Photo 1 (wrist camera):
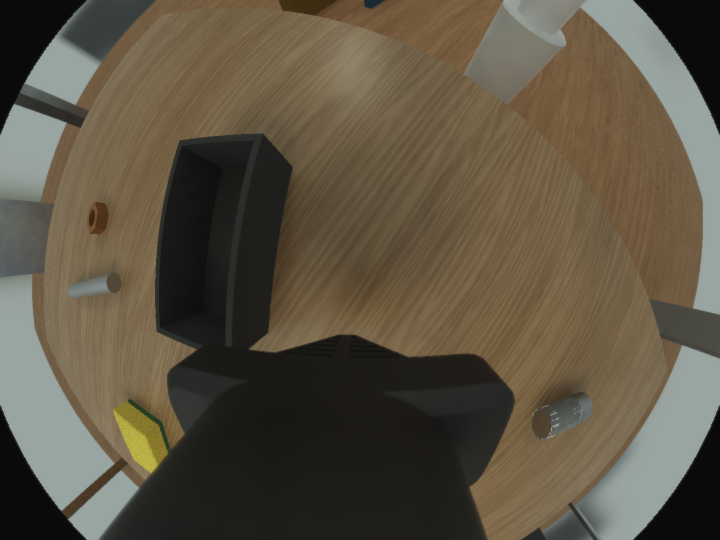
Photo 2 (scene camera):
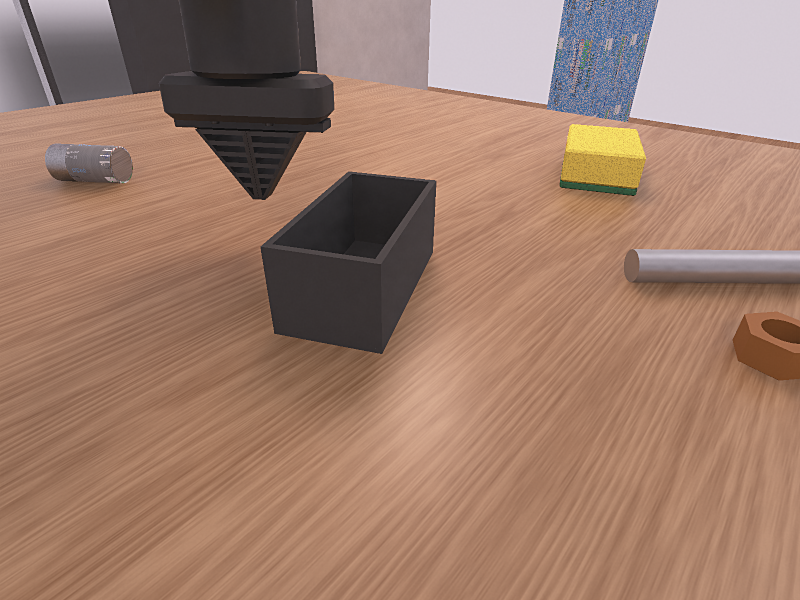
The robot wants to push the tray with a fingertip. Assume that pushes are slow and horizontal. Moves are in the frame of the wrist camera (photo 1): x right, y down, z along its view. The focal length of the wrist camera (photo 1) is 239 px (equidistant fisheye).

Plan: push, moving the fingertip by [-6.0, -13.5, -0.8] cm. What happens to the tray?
It slides, and turns counterclockwise by about 20° (seen from above).

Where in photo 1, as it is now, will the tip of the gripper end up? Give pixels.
[251, 114]
